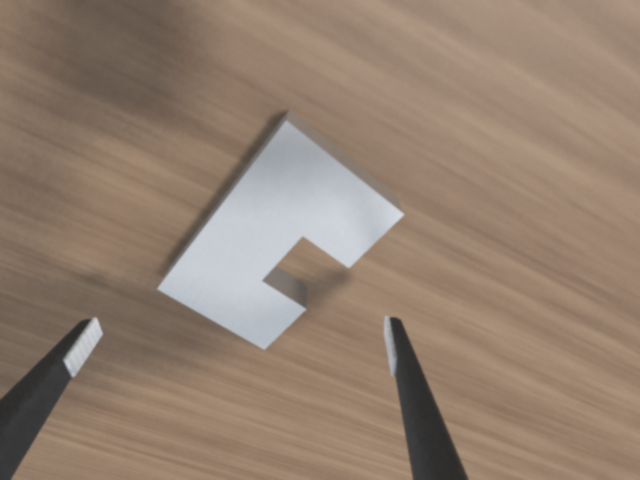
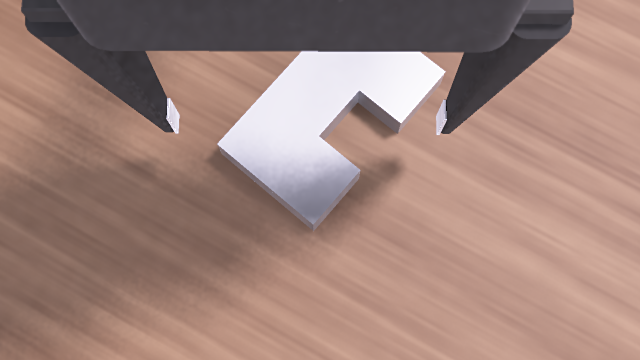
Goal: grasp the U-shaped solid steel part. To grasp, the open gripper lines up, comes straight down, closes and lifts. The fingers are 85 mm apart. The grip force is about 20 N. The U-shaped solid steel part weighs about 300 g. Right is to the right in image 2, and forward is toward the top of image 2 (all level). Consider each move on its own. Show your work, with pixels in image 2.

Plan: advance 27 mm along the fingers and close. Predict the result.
Open fingertips: (192, 146) and (425, 147)
Their height above the table: 6 mm
Way in: clear.
The fingers overlap it by 8 mm from their tips.
Width at the pads: 44 mm
Once gripped, the pads press on it about 20° from head-on.
Weight: about 300 g
Center of mass: (328, 110), 21 mm horizontally from the middle of where it's gripped
The pads can hold that.
Answer: It's held firmly, and lifts cleanly.

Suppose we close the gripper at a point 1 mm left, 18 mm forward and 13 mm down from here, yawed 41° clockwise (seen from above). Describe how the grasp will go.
Open fingertips: (216, 14) and (399, 164)
Their height above the table: 20 mm
Way in: clear.
Between the pads: nothing. They close 7 mm short of it.
Answer: The fingers miss it, and close on air.
